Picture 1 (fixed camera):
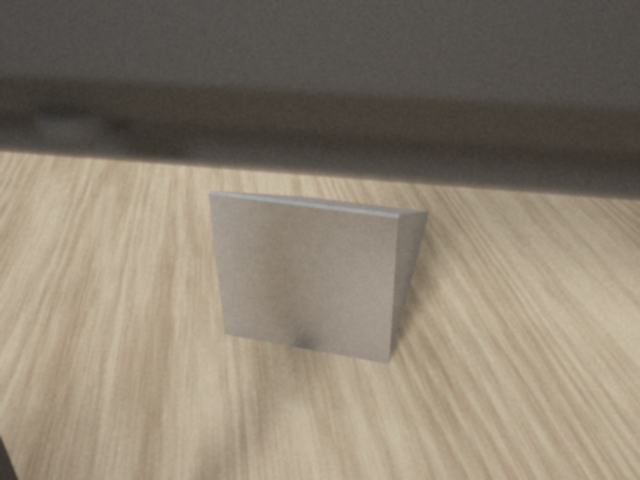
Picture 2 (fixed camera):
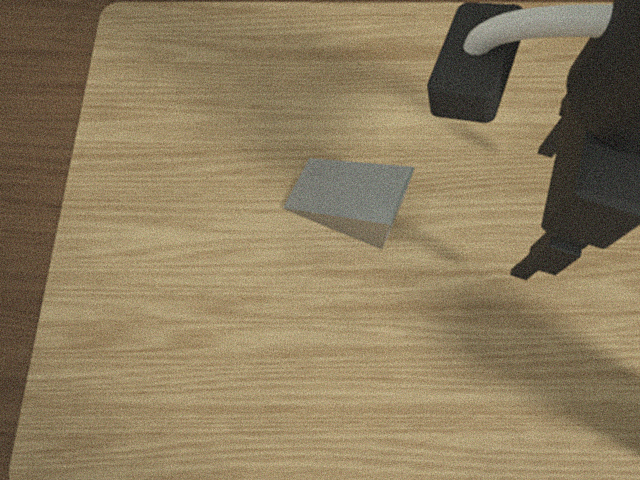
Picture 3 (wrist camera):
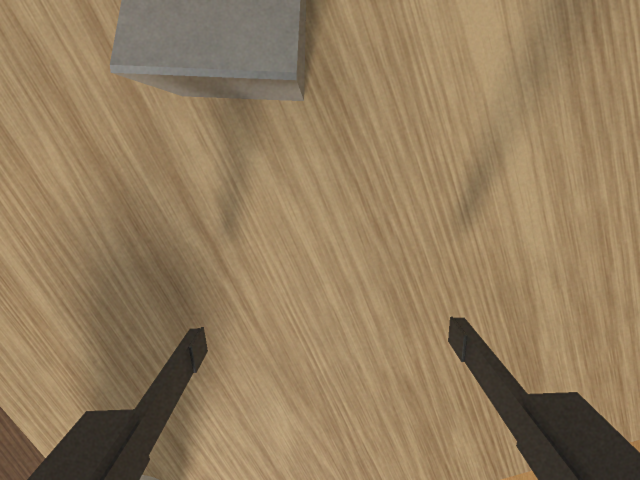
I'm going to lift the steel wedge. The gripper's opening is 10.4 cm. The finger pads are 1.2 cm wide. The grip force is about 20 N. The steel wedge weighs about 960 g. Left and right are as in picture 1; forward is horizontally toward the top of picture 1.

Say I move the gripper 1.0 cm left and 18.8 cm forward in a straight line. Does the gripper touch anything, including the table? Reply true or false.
false
